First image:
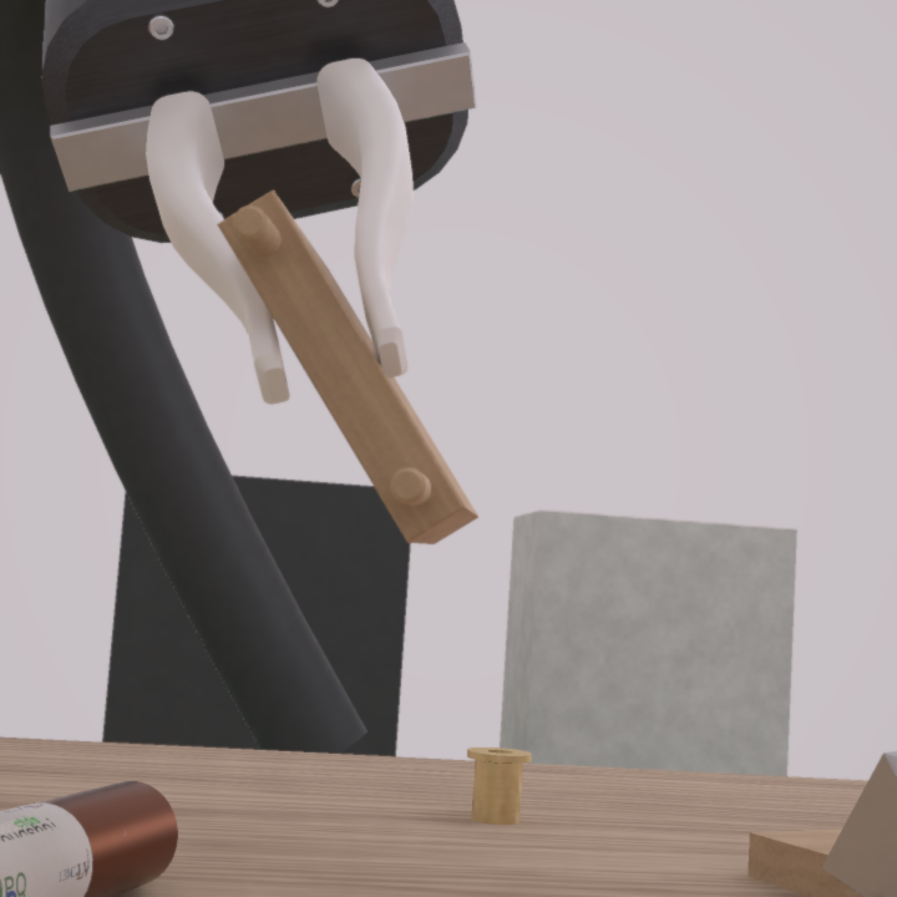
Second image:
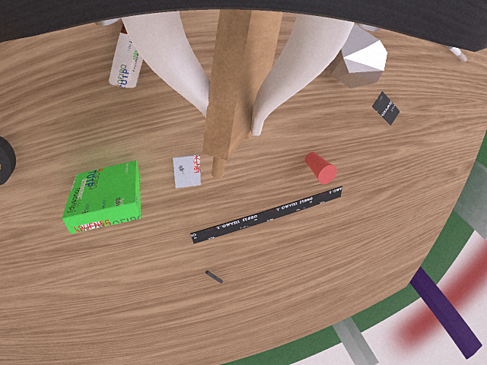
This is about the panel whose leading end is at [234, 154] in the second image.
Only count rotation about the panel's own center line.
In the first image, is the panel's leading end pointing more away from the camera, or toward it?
toward
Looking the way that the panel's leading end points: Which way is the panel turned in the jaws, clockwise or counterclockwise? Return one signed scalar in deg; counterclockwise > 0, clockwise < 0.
-17.8
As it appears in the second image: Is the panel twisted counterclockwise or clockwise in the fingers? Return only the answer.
clockwise
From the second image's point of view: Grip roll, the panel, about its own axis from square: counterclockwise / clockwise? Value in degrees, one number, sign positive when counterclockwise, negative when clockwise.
-17.8
